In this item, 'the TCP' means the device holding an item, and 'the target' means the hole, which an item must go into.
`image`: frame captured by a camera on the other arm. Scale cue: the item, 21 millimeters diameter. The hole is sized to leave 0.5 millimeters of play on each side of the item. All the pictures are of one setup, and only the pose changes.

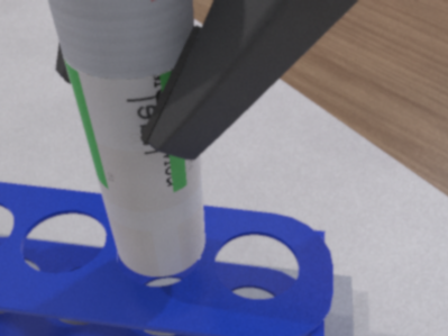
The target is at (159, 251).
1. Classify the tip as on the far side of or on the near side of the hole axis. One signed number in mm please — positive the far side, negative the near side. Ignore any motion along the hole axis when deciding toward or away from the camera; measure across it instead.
-4.3
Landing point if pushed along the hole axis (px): (164, 264)
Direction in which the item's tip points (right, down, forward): [-0.01, 0.62, 0.79]

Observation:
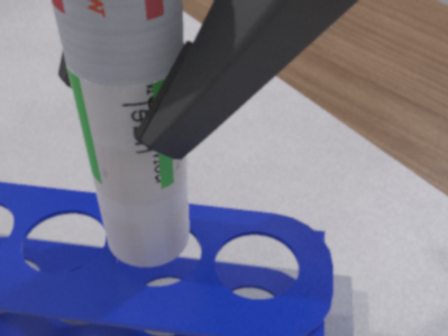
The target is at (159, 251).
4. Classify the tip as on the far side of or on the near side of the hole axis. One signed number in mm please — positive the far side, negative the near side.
+3.4
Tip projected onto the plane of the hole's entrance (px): (150, 242)
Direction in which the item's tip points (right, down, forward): [-0.05, 0.62, 0.78]

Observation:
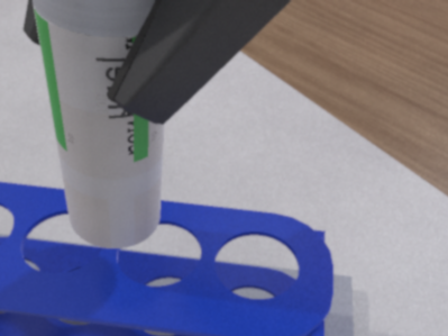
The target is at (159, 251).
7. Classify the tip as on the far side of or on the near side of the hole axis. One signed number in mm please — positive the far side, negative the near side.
+2.6
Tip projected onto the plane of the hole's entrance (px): (123, 250)
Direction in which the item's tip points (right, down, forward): [-0.15, 0.61, 0.78]

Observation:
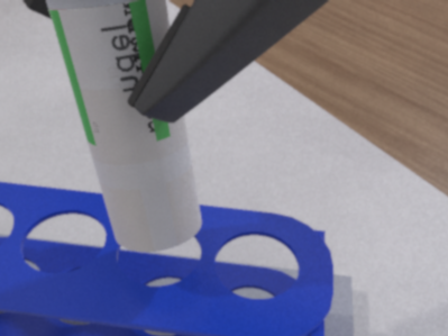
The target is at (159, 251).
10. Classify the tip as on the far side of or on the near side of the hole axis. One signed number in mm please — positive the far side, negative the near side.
-1.6
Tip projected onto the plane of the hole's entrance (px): (162, 255)
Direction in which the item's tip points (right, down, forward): [0.10, 0.81, 0.58]

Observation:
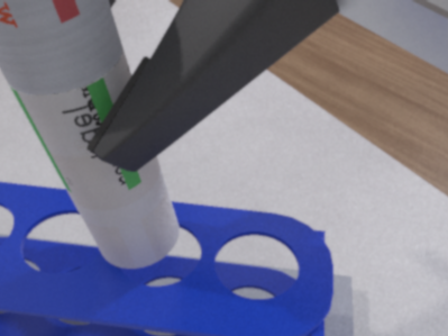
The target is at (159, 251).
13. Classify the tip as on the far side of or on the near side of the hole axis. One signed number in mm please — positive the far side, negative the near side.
+3.5
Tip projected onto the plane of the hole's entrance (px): (141, 243)
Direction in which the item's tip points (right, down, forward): [0.12, 0.59, 0.80]

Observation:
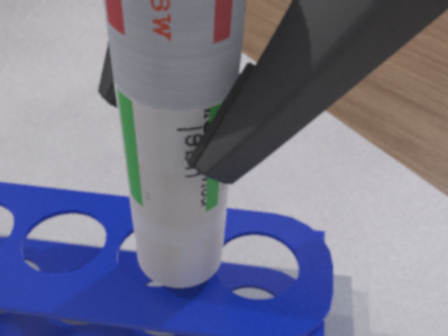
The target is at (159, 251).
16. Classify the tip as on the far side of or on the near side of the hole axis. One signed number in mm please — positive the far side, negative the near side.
-4.5
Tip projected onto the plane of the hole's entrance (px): (181, 262)
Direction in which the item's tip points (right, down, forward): [-0.07, 0.61, 0.79]

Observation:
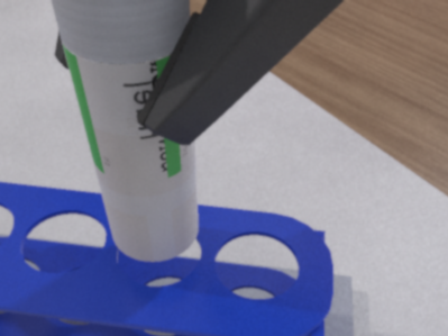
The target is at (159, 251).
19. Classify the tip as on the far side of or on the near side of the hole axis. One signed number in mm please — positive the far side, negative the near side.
0.0
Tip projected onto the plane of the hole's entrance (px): (159, 251)
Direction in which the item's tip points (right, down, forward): [-0.03, 0.61, 0.79]

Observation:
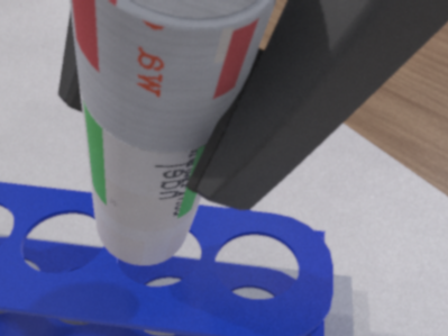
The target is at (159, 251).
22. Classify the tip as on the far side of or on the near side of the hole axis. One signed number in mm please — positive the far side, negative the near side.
-3.1
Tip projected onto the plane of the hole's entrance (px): (150, 262)
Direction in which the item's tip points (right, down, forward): [-0.22, 0.30, 0.93]
